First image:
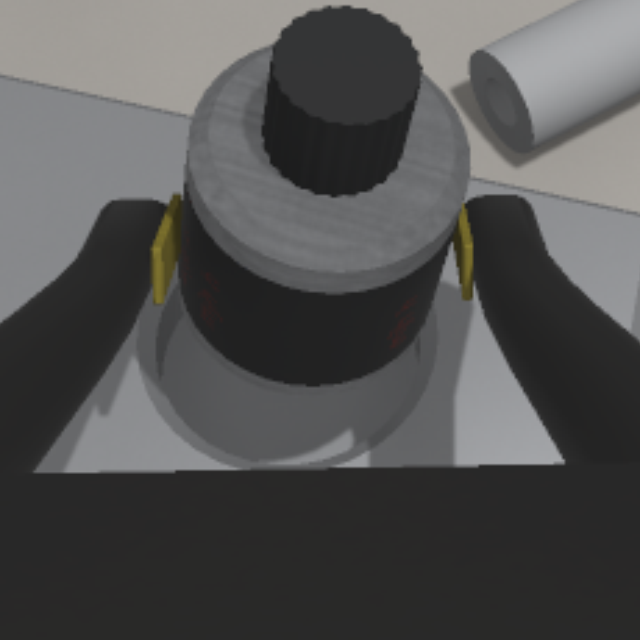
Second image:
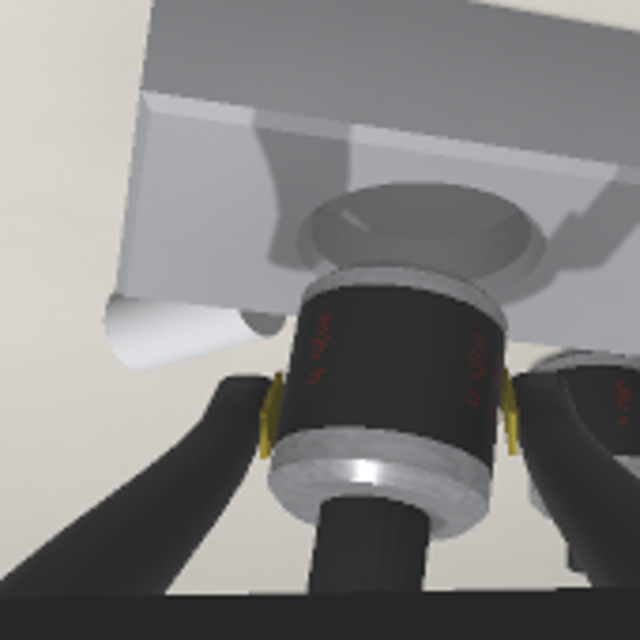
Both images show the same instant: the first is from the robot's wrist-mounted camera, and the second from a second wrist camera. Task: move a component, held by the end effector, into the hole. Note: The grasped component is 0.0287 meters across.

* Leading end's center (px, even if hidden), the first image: (304, 289)
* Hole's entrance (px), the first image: (288, 331)
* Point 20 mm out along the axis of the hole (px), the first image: (283, 243)
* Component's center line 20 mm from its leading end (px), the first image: (322, 192)
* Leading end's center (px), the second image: (406, 303)
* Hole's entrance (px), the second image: (421, 248)
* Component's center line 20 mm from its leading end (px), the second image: (386, 438)
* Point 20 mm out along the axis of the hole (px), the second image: (419, 378)
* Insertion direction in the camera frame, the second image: [-0.01, -0.87, 0.50]
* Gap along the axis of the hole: 8.2 mm
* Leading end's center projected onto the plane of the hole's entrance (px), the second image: (407, 251)
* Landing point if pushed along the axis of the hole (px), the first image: (305, 323)
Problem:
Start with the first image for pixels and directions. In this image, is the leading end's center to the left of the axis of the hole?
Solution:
No
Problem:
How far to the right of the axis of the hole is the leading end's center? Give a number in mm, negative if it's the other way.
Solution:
2.1
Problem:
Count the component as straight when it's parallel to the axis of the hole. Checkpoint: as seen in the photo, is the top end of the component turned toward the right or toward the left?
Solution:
right
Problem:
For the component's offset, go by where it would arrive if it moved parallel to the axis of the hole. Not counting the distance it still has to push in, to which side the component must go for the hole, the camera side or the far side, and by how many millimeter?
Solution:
To the camera side, 0.9 mm.
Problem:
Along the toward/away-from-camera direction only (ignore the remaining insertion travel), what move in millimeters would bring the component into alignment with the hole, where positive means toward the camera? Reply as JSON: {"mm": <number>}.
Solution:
{"mm": 0.9}
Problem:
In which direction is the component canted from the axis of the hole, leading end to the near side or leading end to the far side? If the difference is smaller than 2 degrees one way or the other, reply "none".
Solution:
none
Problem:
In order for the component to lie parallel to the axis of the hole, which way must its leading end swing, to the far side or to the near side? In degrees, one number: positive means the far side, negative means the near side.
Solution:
1
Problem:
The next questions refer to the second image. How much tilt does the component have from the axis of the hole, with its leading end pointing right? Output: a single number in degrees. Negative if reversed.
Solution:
7
